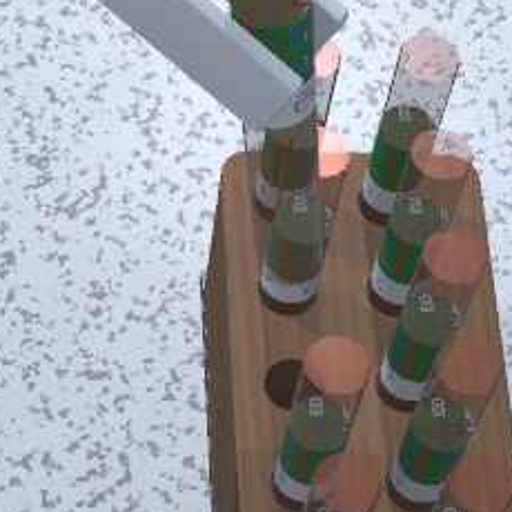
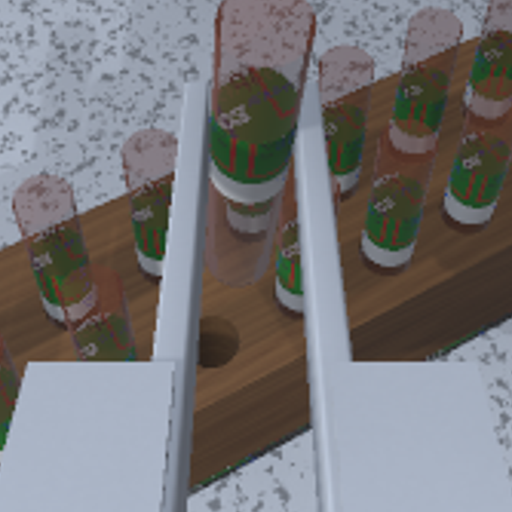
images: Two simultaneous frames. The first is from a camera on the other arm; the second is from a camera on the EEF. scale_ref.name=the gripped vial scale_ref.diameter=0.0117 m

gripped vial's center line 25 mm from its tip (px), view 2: (243, 204)
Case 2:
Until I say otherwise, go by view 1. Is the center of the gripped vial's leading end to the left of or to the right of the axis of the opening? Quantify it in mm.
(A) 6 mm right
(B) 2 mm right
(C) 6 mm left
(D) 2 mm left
C
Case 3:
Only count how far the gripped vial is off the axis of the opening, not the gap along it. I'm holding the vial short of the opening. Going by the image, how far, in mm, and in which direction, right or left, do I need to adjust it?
6 mm, right
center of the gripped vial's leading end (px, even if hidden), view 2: (237, 257)
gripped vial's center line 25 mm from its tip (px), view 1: (282, 164)
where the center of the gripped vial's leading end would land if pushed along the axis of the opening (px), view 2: (239, 362)
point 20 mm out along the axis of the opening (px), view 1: (308, 329)
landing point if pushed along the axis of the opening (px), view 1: (259, 397)
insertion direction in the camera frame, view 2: [0.00, 0.61, 0.80]
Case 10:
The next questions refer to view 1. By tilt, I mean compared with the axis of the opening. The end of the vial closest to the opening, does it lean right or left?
It leans right.
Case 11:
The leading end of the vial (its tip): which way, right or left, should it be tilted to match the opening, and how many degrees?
Left, 10.5°
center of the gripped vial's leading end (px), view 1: (289, 261)
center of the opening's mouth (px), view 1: (294, 385)
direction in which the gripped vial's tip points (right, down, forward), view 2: [-0.05, 0.46, 0.89]
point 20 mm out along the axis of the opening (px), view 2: (208, 298)
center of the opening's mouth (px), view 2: (211, 341)
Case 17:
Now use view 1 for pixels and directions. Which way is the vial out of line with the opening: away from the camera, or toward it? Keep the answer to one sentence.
It is out of line toward the camera.
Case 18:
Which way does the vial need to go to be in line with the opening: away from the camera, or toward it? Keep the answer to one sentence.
It needs to go away from the camera.
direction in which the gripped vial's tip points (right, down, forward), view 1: [0.11, 0.42, 0.90]
